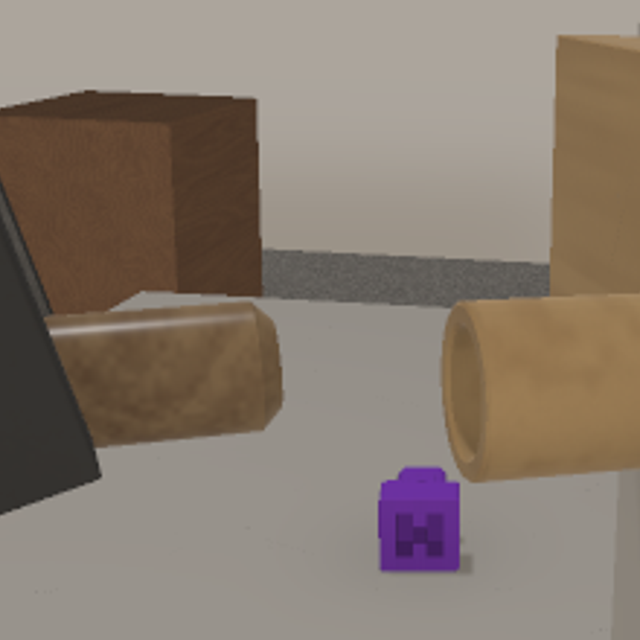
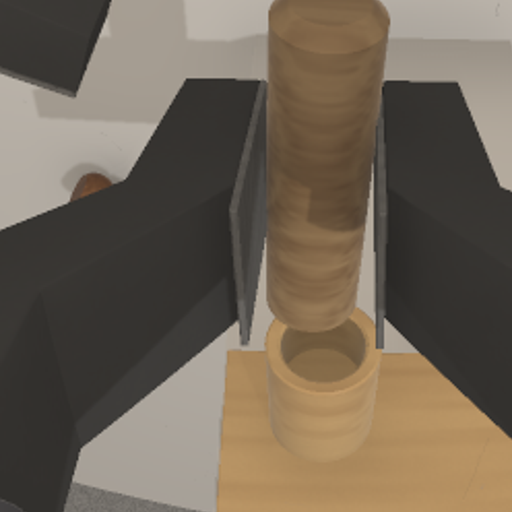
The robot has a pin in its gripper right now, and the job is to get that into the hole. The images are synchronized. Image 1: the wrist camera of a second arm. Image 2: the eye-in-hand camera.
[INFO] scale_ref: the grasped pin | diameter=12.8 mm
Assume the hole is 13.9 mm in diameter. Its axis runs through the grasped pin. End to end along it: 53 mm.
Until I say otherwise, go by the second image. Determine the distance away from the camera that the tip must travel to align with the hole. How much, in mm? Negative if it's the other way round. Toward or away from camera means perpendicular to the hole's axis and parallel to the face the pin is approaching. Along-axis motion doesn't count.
4.8
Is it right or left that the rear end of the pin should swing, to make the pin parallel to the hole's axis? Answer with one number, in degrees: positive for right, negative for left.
-1
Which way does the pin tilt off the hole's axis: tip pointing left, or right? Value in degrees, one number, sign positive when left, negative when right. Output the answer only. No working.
1
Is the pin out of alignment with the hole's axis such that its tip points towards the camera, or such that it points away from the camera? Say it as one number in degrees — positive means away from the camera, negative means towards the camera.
-2
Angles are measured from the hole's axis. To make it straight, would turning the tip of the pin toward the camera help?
No
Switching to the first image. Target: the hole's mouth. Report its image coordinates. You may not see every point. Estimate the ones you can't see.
[462, 392]
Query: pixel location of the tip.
[276, 364]
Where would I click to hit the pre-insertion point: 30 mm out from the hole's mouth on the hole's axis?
[166, 411]
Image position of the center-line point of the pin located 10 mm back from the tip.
[171, 373]
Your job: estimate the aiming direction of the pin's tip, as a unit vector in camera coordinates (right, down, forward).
[0.95, -0.10, 0.29]
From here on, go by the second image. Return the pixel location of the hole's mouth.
[323, 343]
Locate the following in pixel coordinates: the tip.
[310, 303]
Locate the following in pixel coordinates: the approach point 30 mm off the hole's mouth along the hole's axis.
[327, 233]
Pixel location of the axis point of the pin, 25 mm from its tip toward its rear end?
[318, 184]
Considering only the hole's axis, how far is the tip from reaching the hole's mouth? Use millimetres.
19.5 mm
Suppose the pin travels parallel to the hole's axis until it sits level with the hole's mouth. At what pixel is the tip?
[309, 368]
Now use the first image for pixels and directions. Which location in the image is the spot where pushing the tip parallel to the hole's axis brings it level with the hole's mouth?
[468, 353]
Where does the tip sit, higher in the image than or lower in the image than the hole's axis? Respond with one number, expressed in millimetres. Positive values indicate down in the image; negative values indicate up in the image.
-4.0
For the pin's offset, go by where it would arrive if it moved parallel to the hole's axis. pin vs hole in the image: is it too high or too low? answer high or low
high
